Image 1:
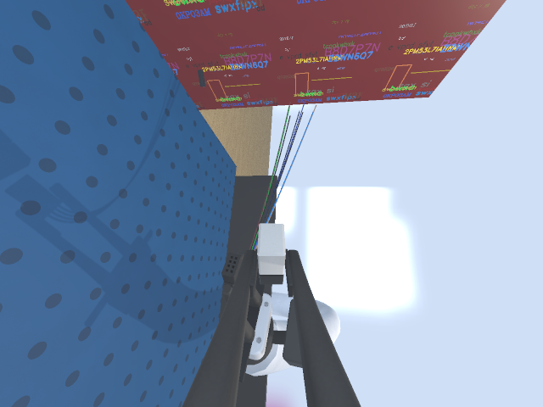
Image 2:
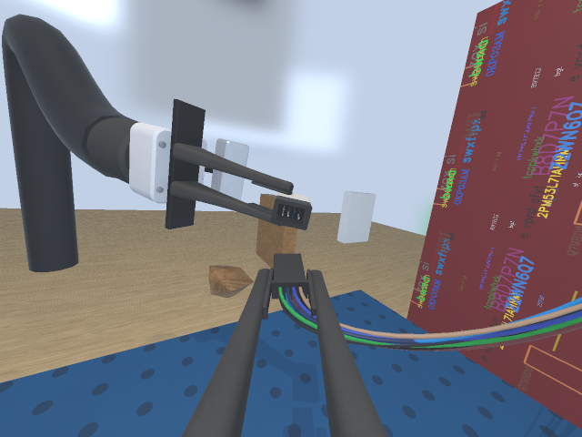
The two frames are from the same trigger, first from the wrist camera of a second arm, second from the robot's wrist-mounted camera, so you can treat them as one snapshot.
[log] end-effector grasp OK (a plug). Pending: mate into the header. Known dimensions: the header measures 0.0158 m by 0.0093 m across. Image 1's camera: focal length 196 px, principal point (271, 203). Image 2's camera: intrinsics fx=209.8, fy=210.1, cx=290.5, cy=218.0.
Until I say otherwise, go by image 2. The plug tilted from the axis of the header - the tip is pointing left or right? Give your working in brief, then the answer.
Tip at (287, 259)
20 mm back along its center line: (289, 282)
If it were straight, that would be at (286, 279)
The difference has a component of 3.3 px right
At about 2.12 px/mm, that's 3.3 / 2.12 = 1.6 mm
Its back end leans asin(1.6 / 20) = 5° that way, so its tip points left
So: Left
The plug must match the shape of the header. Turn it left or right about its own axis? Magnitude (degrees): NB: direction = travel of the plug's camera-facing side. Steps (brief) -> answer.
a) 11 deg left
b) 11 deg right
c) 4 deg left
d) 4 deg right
Across its tip, its midline runs from (273, 259) to (300, 259)
Matched to the header, that would run from (274, 257) to (300, 261)
So it's rolled about 11° left
So: b
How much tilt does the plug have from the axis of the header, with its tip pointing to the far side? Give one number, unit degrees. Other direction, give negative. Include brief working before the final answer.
Tip at (287, 259)
20 mm back along its center line: (289, 282)
If it were straight, that would be at (286, 279)
The difference has a component of 3.5 px to the far side
At about 1.87 px/mm, that's 3.5 / 1.87 = 1.9 mm
Its back end leans asin(1.9 / 20) = 5° that way, so its tip points to the near side
So: -5
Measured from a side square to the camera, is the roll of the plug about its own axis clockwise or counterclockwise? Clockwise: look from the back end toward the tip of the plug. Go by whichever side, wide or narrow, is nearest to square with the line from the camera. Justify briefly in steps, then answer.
Across its tip, its midline runs from (273, 259) to (300, 259)
Square to the camera, that would run from (274, 261) to (300, 258)
So it's rolled about 5° clockwise
So: Clockwise
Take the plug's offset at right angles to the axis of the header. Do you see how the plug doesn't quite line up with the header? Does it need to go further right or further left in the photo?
It needs to go further right.
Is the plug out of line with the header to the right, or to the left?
left
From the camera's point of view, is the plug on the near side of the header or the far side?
The far side.
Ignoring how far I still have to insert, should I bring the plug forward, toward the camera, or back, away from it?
I should bring it forward.
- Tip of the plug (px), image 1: (231, 264)
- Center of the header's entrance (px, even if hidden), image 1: (271, 268)
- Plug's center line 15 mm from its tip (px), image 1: (233, 273)
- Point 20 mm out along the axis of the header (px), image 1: (271, 282)
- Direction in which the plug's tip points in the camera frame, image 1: [0.08, -0.65, -0.76]
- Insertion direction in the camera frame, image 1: [0.00, -0.72, -0.69]
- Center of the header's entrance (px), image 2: (291, 214)
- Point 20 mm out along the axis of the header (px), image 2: (290, 226)
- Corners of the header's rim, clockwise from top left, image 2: (278, 203), (307, 209), (303, 226), (275, 219)
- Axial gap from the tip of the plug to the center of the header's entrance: 1.0 mm
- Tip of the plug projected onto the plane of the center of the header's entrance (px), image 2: (287, 258)
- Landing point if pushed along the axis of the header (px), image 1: (231, 263)
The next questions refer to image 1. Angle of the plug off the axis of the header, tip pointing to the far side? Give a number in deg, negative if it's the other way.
-6
